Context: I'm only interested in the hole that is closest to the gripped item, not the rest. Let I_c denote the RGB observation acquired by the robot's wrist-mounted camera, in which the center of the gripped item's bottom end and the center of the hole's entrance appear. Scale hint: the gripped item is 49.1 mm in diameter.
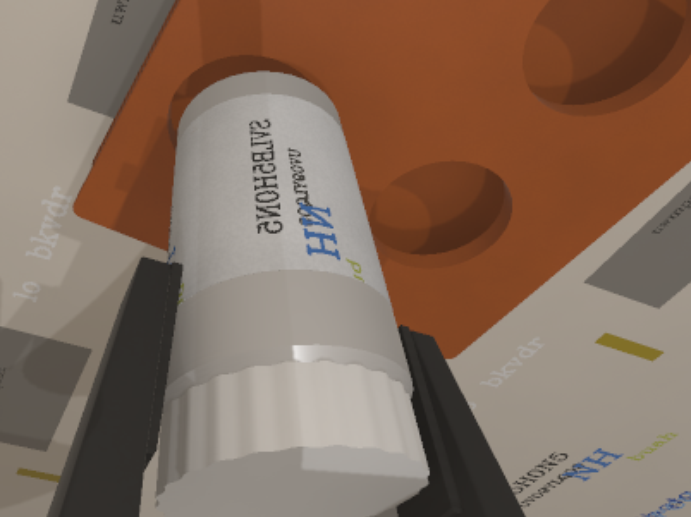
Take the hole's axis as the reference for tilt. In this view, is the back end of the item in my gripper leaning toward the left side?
No

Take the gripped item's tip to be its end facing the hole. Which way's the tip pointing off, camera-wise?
Toward the camera.

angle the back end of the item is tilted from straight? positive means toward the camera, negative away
-9°

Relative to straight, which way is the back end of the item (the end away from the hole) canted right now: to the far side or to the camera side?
Far side

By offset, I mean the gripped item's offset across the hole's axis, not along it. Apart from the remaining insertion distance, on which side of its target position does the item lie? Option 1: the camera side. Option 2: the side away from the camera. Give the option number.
1

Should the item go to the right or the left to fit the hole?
It should go to the left.
